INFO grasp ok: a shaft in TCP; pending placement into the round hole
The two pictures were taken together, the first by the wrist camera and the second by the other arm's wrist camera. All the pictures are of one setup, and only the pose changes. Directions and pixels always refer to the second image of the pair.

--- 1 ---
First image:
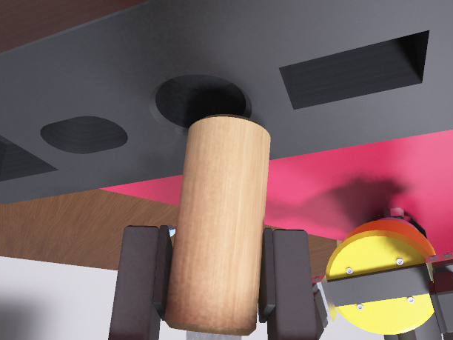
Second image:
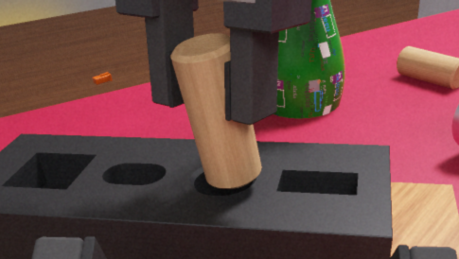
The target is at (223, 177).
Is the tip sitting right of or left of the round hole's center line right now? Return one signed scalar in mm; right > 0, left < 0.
5.7
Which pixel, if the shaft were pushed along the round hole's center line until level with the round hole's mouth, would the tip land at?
(235, 185)
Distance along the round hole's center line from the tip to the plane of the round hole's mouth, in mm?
6.0 mm

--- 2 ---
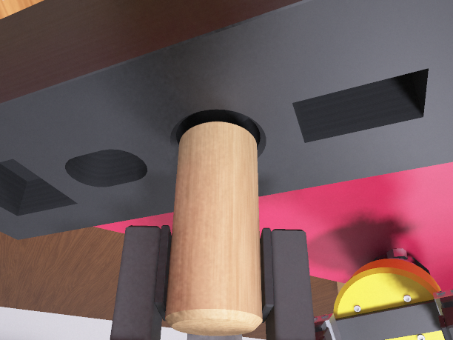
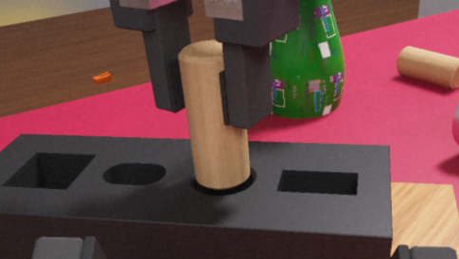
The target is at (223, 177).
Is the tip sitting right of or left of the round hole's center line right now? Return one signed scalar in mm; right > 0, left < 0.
0.0
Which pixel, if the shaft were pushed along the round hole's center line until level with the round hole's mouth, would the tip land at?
(223, 177)
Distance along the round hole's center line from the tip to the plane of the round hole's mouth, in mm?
0.1 mm

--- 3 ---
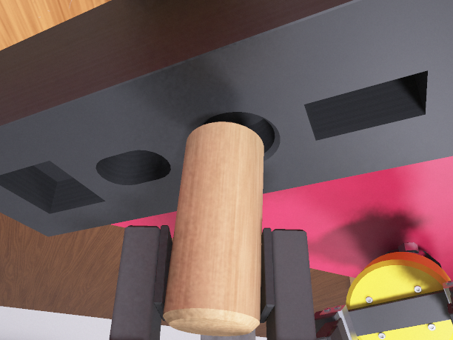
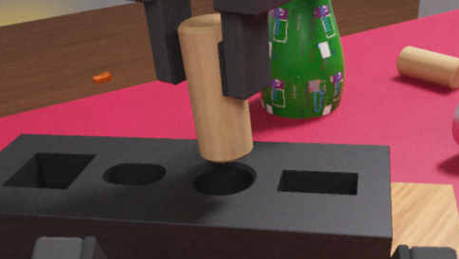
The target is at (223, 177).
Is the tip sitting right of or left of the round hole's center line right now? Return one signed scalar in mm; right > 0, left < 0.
3.2
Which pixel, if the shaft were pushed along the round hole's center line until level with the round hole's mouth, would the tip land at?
(228, 166)
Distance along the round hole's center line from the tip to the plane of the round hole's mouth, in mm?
8.7 mm

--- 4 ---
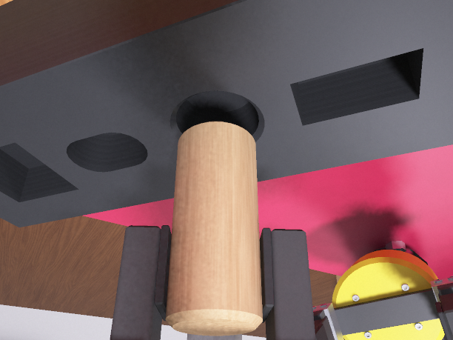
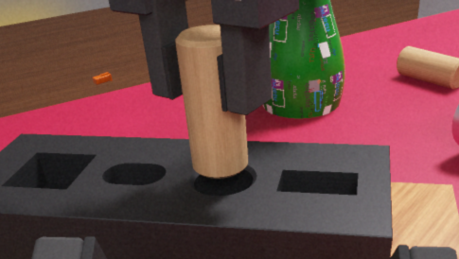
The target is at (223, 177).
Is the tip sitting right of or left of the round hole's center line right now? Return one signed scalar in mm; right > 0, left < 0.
-0.6
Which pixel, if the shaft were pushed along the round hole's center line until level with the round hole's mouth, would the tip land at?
(222, 178)
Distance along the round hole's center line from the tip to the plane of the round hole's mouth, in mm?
7.1 mm

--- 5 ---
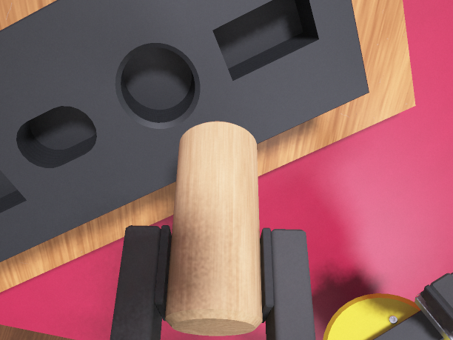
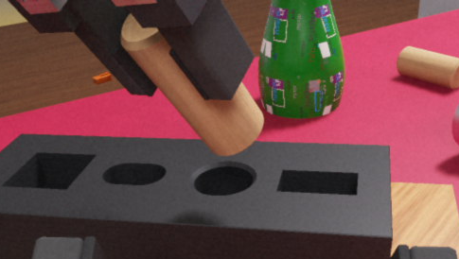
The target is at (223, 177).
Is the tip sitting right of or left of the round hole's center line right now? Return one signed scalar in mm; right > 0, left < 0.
8.6
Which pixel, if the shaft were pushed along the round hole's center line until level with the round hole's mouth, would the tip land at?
(242, 198)
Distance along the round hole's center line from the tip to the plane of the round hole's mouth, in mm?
34.2 mm
